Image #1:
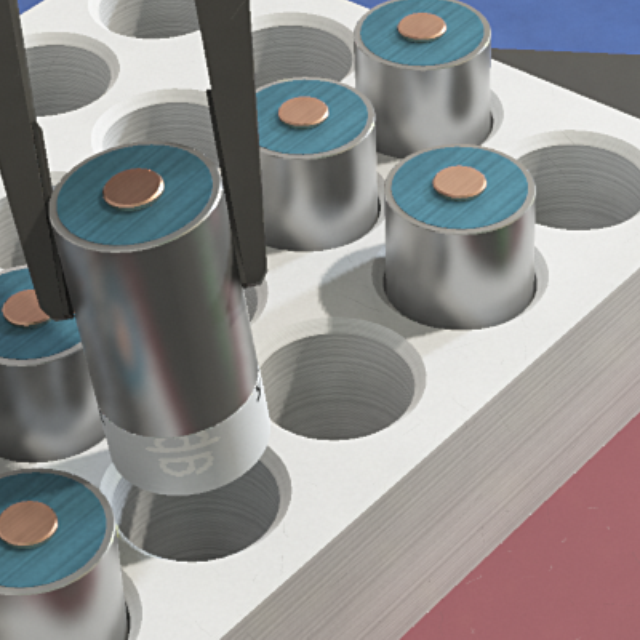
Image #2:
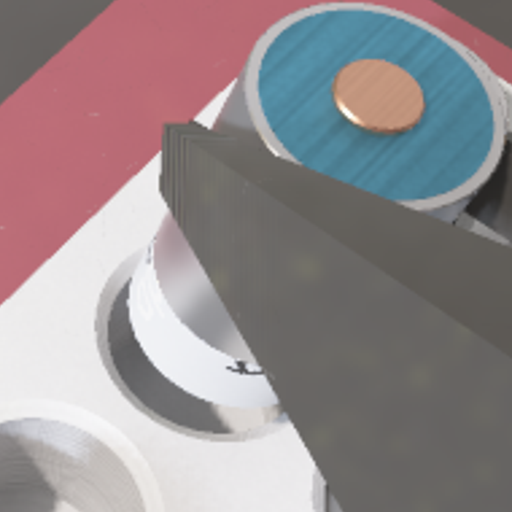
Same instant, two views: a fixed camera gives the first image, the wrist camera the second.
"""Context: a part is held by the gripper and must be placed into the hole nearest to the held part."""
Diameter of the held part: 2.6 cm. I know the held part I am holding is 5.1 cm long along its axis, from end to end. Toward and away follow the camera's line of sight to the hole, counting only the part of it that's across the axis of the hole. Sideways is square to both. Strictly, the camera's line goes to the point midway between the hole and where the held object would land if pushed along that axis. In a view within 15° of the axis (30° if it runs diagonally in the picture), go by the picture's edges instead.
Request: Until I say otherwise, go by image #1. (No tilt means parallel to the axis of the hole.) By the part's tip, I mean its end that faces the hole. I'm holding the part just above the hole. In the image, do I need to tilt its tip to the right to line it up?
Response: No
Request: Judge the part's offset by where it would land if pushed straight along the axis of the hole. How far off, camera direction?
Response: 1.9 mm too far from the camera.
